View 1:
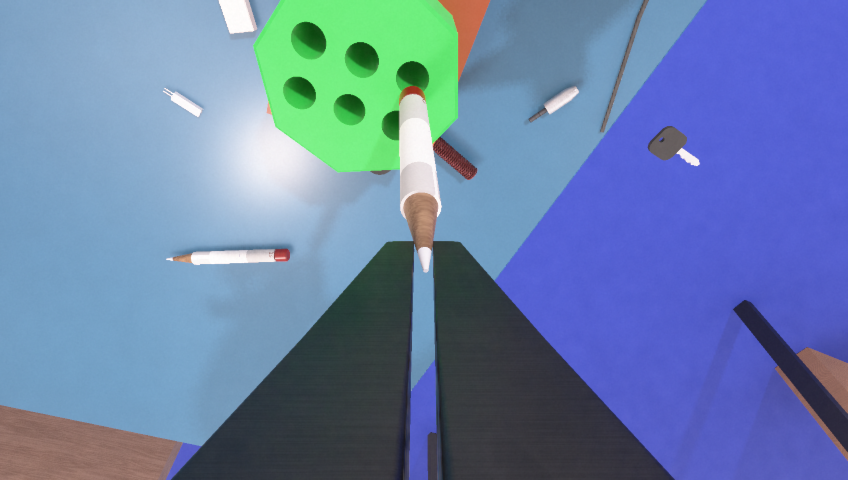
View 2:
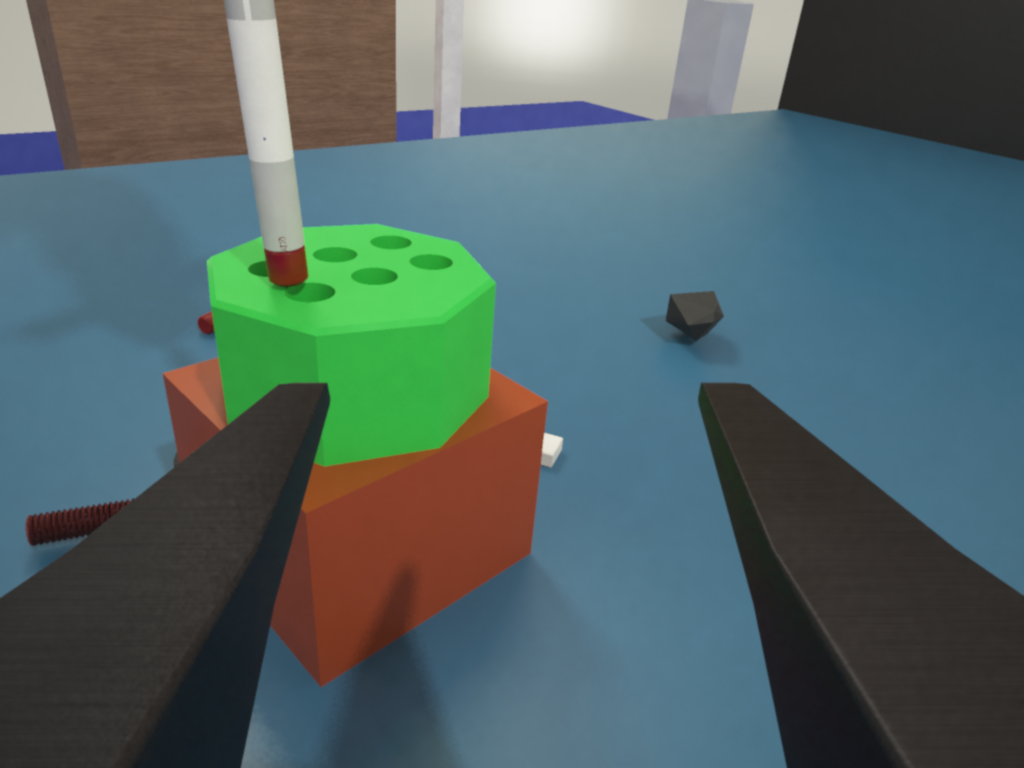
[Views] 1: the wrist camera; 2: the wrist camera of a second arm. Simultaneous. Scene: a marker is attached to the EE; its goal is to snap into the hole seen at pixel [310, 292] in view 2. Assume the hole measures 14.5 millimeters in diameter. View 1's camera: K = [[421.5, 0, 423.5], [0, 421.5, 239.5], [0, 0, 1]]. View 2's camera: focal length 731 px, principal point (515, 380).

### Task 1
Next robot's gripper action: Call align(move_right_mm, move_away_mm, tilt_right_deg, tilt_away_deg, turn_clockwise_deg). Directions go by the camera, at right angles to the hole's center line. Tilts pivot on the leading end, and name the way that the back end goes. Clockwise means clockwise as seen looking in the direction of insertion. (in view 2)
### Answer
align(5.7, -5.5, 3, 1, 0)
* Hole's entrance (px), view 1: (412, 78)
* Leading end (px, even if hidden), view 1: (412, 98)
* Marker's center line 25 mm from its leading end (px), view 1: (414, 120)
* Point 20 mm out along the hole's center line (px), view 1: (411, 93)
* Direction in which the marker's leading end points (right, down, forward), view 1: [-0.05, -0.62, 0.78]
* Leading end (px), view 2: (289, 280)
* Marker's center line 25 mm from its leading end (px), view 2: (277, 197)
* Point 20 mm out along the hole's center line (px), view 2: (305, 226)
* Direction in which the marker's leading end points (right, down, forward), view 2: [-0.03, 0.85, 0.53]
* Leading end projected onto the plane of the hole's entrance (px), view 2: (289, 285)
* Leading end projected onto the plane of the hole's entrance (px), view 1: (412, 97)
